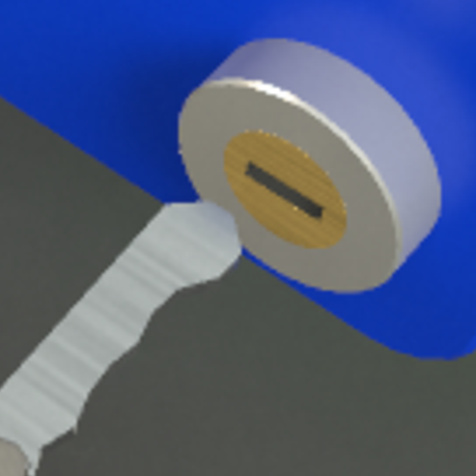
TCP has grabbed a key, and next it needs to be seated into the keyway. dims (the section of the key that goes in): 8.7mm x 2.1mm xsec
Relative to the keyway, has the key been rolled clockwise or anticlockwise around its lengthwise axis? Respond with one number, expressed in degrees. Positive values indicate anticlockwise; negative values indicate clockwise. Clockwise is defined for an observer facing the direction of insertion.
-2

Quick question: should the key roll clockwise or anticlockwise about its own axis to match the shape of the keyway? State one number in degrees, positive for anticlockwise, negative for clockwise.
2

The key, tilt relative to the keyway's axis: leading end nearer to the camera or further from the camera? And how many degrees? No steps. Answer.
1° nearer

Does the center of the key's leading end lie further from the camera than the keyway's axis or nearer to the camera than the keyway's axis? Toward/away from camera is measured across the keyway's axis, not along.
Nearer

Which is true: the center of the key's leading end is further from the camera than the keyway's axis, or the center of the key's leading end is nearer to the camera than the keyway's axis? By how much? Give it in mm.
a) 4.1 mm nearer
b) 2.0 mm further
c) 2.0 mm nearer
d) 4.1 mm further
a

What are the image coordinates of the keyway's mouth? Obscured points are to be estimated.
(283, 190)

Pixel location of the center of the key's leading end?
(220, 214)

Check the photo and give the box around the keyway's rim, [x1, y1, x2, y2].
[245, 159, 323, 222]

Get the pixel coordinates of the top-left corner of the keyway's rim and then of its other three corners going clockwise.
(248, 159), (323, 207), (320, 222), (245, 174)

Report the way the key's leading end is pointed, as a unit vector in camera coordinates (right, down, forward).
[0.62, -0.63, 0.46]

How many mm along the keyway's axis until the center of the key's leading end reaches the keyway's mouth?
9.7 mm

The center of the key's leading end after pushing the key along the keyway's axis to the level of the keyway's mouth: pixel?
(278, 153)

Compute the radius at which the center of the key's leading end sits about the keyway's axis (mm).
5.0
